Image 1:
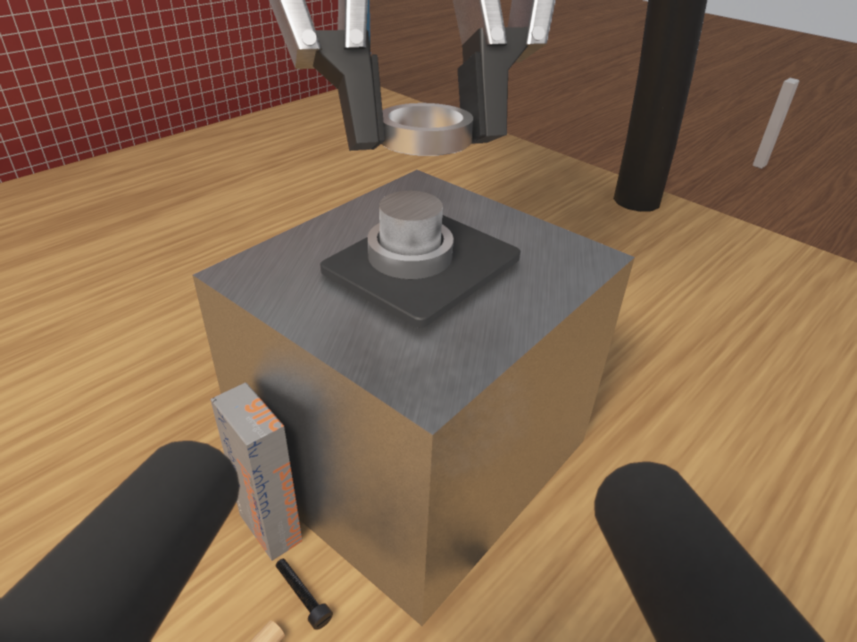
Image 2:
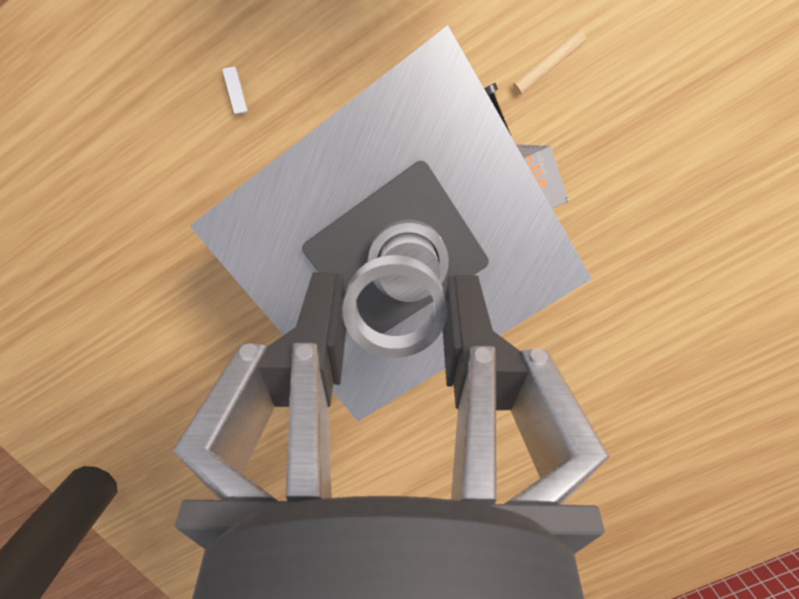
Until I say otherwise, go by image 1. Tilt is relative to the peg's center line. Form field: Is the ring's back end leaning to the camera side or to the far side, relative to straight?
The back end leans 4° to the far side.
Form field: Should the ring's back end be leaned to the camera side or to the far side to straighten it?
The back end should be leaned 4° to the camera side.
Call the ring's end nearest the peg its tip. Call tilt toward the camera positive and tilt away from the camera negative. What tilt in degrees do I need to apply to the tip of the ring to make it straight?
-4°
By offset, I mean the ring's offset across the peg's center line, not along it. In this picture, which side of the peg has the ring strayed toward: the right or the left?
It has strayed toward the right.
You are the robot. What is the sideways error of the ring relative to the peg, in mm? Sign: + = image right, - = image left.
+4.7 mm
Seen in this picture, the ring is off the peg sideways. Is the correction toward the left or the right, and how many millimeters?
Toward the left, 4.7 mm
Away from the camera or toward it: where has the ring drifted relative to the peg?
Away from it
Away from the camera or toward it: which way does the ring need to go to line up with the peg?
toward
